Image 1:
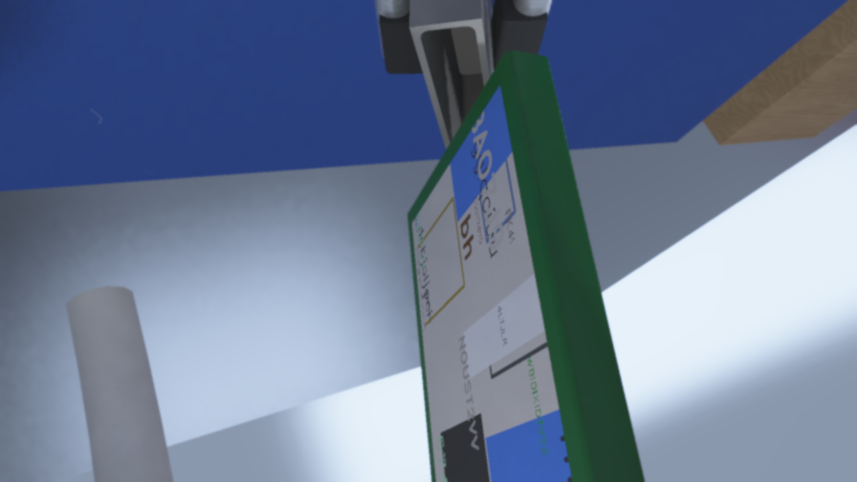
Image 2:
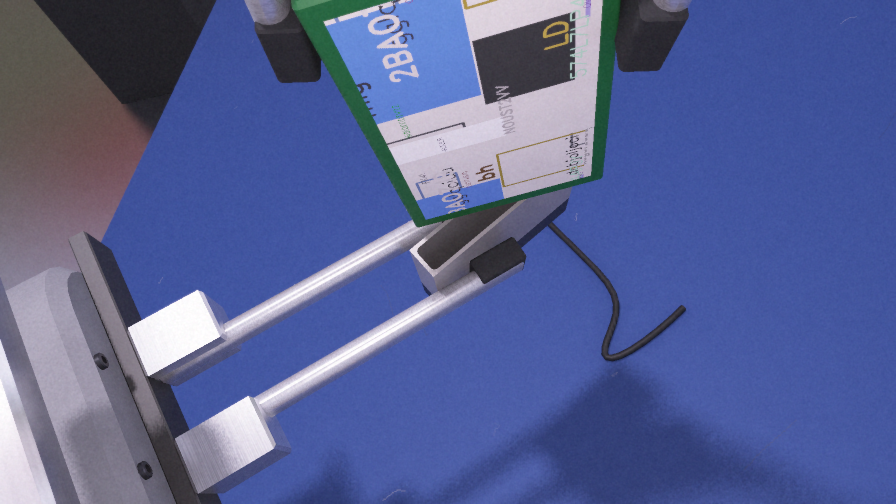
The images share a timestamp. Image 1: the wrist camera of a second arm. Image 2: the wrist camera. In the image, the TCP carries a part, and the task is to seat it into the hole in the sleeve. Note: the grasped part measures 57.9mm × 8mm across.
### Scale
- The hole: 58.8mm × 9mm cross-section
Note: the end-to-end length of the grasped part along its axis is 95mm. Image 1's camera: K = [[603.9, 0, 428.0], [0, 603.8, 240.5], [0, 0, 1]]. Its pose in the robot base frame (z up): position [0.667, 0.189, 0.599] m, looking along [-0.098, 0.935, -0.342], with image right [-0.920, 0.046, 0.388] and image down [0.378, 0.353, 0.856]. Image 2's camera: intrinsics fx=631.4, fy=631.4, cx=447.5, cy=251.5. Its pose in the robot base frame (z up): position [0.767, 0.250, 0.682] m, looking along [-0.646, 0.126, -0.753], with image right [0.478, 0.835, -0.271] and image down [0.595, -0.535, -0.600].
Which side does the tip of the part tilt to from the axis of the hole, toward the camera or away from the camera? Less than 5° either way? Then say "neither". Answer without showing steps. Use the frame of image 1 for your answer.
neither
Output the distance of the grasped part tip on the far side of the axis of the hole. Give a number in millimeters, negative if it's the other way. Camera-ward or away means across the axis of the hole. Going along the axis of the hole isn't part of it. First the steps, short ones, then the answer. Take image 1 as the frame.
Image 1: tip at [464, 147], hole at [467, 125]
Image 2: tip at [505, 193], hole at [497, 200]
Let g be the gap along the axis, d the offset away from image 1's camera, and s the offset to the right in image 1
s ≈ -0.8 mm
In image 1 it looks 4.3 mm out along the axis: 0.85 g + 0.52 d = 4.3
In image 2 it looks 2.5 mm across the axis (right is positive): 0.8 d - 0.61 s = 2.5
Solving: g = 3.5 mm, d = 2.5 mm
Answer: +2.5
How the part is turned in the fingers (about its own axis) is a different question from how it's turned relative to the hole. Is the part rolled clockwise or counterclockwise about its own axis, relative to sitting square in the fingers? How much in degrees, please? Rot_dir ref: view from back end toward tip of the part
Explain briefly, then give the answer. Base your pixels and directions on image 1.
Across its tip, its midline runs from [450, 145] to [477, 148]
Square in the fingers, that would run from [451, 144] to [476, 150]
So it's rolled about 10° counterclockwise
Answer: 10° counterclockwise
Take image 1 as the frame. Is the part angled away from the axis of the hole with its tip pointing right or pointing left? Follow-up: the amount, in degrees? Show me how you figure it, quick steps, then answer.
Tip at [464, 147]
50 mm back along its center line: [499, 393]
If it were straight, that would be at [470, 398]
The difference has a component of 28.8 px right
At about 5.82 px/mm, that's 28.8 / 5.82 = 4.9 mm
Its back end leans asin(4.9 / 50) = 6° that way, so its tip points left
Answer: 6° left
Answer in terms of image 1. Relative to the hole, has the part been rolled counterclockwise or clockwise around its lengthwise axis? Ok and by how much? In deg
28° clockwise
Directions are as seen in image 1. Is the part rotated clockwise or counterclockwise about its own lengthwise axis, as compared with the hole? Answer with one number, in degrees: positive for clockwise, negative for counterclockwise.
+28
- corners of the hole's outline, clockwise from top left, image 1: [418, 31], [474, 24], [499, 186], [463, 189]
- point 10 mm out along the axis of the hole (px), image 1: [468, 170]
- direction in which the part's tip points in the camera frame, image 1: [-0.09, -0.90, 0.42]
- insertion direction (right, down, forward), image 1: [0.00, -0.94, 0.35]
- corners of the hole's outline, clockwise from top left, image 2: [414, 250], [556, 133], [576, 152], [433, 271]
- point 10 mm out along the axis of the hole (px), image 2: [497, 187]
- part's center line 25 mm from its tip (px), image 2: [497, 152]
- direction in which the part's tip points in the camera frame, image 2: [0.18, 0.36, 0.92]
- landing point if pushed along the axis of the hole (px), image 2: [505, 198]
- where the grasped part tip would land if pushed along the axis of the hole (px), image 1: [463, 132]
